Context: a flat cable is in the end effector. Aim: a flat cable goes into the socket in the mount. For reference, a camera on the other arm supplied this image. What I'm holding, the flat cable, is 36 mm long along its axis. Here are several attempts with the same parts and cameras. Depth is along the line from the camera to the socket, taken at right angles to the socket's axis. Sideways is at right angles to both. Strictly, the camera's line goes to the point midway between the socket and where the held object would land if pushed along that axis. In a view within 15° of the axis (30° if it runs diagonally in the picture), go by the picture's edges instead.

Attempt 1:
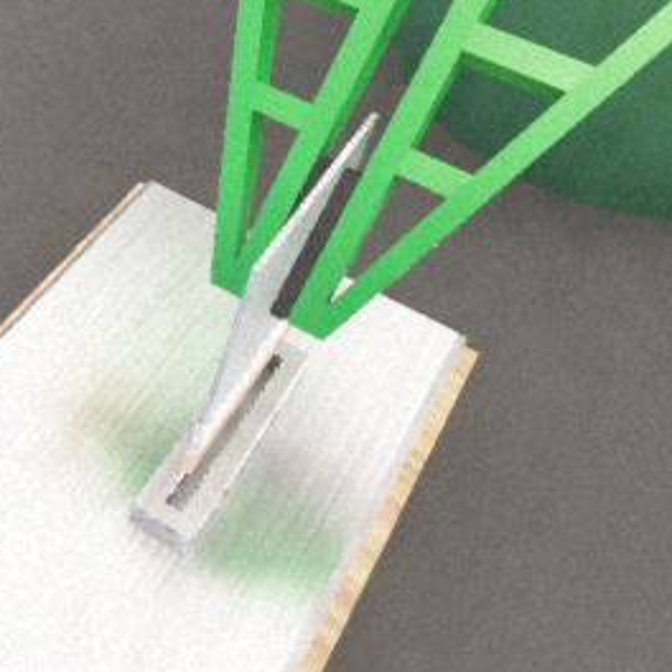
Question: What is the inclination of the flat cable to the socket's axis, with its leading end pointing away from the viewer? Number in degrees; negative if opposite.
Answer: 0.0
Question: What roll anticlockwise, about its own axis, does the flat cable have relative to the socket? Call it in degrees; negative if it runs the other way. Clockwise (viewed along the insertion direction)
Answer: 0.0
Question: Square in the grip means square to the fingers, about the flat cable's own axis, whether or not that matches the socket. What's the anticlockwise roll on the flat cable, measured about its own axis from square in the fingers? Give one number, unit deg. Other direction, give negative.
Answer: 0.0
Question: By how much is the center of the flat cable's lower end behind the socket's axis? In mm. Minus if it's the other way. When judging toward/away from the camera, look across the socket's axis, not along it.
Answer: 0.0
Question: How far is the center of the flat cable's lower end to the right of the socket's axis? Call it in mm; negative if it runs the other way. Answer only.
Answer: 0.0
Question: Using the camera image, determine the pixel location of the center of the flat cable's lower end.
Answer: (240, 392)

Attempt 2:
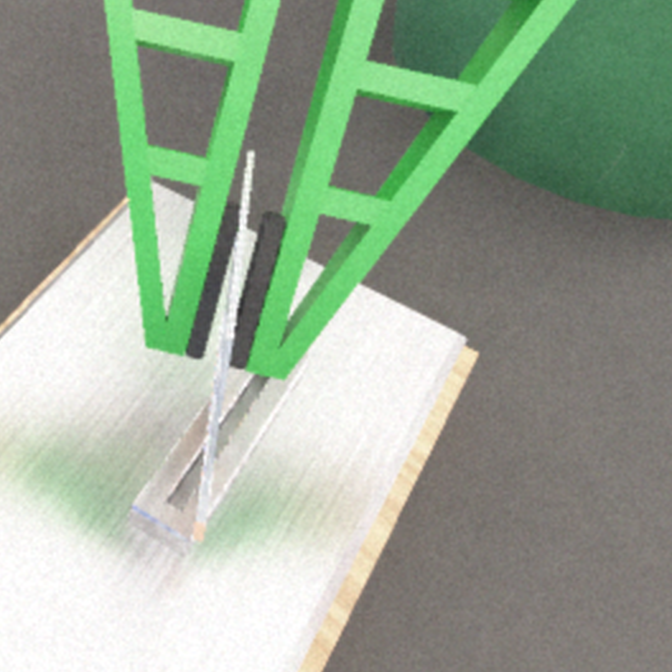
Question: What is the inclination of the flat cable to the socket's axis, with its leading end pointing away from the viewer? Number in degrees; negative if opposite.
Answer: -1.5
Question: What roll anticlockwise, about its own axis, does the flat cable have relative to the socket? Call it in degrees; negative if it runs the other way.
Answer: 22.3
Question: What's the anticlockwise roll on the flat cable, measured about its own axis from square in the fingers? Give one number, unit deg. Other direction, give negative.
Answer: -0.3
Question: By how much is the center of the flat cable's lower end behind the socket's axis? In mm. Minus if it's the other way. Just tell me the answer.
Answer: -5.2
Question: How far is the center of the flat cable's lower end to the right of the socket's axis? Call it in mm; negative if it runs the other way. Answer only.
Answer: -1.4
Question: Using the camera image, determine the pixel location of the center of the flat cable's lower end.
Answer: (210, 442)

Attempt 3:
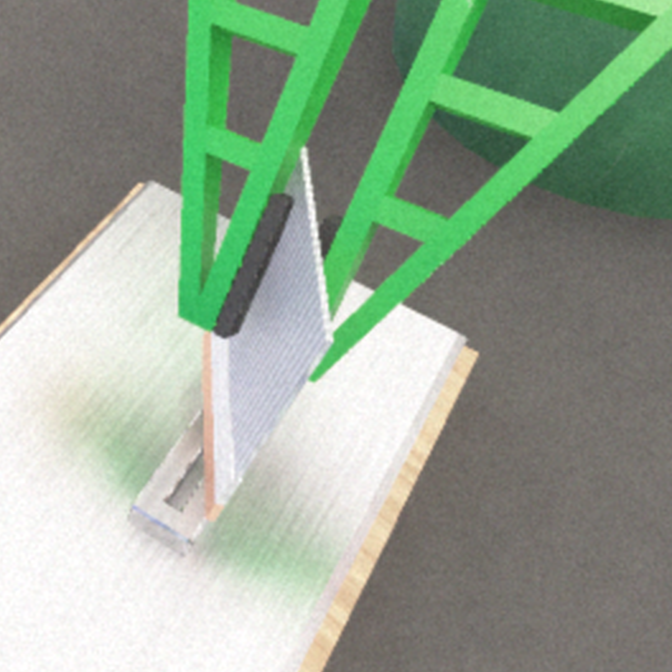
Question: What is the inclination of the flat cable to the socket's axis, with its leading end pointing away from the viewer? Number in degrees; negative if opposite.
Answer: -3.4
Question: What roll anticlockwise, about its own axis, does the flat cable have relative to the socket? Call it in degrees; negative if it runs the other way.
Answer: 29.2
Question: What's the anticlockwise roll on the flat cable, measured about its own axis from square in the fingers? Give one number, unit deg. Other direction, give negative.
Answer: 29.9
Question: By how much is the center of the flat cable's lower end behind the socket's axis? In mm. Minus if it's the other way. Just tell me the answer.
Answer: -1.8
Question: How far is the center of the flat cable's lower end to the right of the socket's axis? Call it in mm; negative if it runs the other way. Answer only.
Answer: -2.7
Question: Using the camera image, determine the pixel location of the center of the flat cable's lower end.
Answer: (207, 422)

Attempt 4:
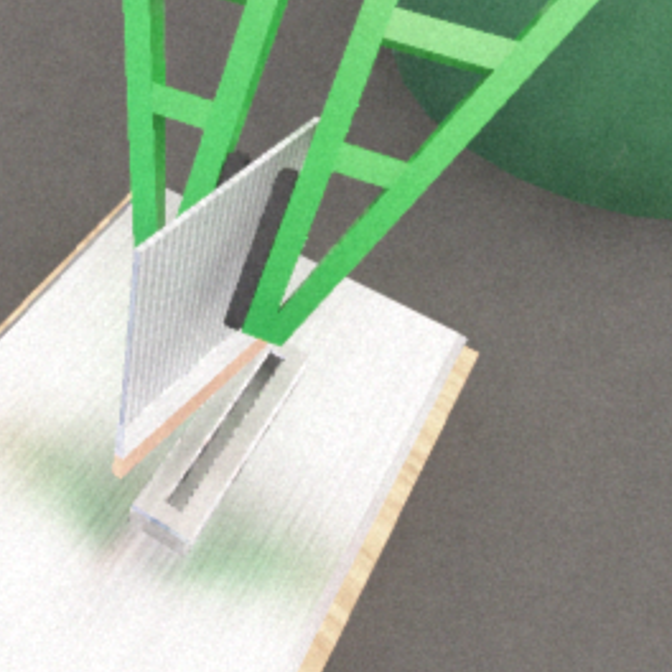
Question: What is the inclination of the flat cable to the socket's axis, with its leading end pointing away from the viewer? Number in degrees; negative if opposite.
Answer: -2.2
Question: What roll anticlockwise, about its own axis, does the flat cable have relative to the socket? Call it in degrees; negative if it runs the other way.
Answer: -9.9
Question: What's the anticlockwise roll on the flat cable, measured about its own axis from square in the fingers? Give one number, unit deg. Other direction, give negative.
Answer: -20.1
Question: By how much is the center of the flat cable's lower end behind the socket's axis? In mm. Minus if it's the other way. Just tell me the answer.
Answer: -5.2
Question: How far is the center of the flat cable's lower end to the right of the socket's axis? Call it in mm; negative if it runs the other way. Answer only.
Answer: -5.0
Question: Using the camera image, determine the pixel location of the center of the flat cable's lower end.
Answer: (194, 405)

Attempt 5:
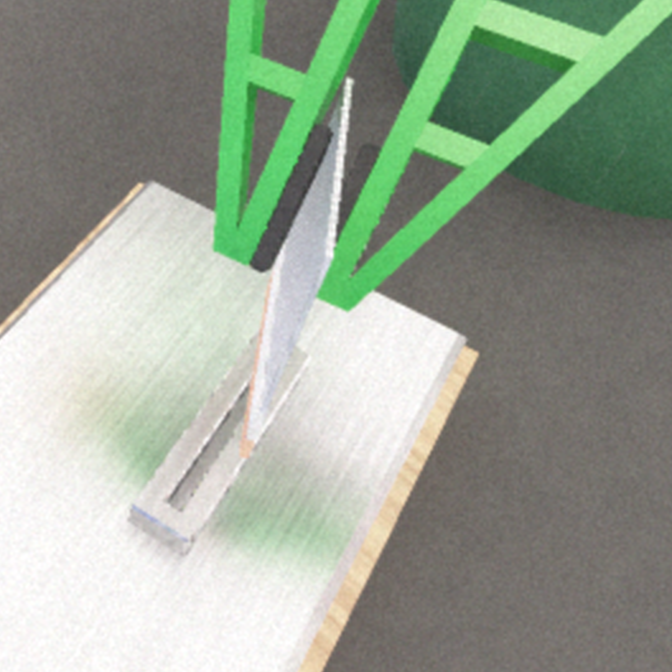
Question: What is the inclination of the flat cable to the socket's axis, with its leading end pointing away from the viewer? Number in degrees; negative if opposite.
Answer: 0.0
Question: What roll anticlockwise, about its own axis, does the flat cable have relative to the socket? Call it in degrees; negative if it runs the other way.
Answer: 19.2
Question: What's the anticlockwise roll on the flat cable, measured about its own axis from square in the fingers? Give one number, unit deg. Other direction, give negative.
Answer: 15.7
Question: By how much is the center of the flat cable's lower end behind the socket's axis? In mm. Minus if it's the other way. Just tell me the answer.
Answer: 5.6
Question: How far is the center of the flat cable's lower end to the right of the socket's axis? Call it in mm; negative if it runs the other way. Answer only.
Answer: 0.9
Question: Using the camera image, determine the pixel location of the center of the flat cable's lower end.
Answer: (258, 366)
